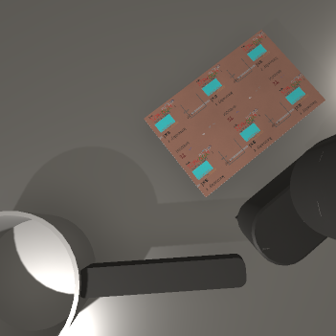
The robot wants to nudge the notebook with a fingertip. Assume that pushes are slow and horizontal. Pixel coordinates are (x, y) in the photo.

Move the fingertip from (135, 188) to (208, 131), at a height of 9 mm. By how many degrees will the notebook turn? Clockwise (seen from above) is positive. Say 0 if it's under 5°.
0

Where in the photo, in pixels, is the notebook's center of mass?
(234, 111)
